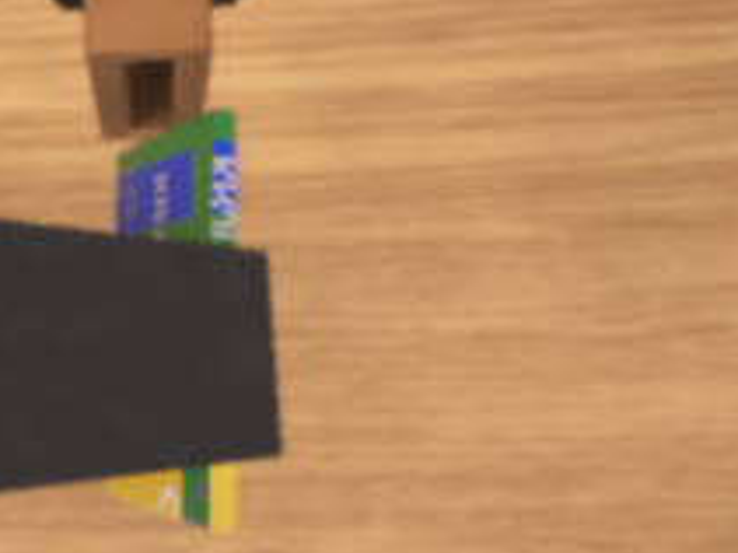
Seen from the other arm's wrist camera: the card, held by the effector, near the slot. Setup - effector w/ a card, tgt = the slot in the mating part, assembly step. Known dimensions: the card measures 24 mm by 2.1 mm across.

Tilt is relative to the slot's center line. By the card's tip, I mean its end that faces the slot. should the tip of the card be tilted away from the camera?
yes
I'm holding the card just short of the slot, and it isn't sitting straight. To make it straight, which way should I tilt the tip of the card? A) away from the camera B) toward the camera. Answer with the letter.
A
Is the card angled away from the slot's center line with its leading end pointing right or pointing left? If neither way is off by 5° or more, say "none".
none
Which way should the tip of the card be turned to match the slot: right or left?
Left
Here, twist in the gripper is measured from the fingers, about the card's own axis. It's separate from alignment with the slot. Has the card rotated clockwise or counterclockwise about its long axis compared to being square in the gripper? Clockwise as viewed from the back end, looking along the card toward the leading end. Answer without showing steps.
Clockwise
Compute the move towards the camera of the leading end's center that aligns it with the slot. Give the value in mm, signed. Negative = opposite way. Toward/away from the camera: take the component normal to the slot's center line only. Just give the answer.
-1
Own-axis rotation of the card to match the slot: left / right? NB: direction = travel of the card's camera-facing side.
Left
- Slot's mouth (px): (150, 101)
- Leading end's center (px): (171, 133)
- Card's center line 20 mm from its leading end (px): (166, 360)
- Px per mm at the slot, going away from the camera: 2.7
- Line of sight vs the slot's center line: 75°
